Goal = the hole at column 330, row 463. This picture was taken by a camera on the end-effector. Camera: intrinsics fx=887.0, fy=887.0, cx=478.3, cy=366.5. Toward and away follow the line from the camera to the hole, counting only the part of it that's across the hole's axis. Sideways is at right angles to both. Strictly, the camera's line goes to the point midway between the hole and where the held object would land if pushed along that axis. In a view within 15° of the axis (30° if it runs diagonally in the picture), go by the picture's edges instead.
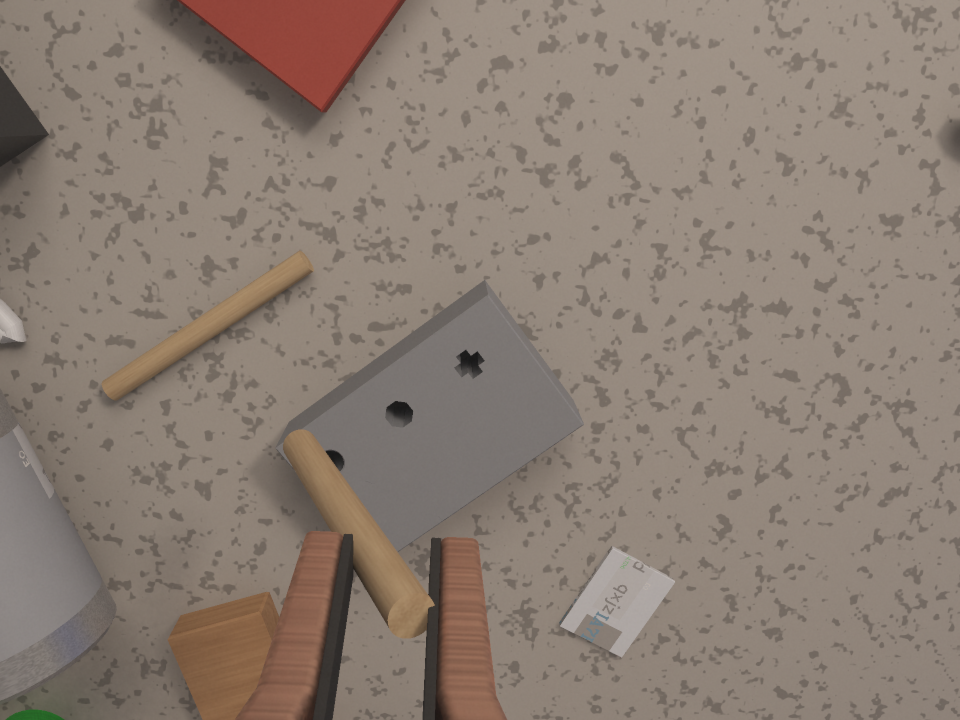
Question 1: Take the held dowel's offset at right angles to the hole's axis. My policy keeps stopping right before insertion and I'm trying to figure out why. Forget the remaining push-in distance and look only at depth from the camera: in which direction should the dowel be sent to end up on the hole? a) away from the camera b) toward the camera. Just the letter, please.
a
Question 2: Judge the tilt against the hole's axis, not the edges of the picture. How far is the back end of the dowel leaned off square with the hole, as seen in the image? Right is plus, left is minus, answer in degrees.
20.1°
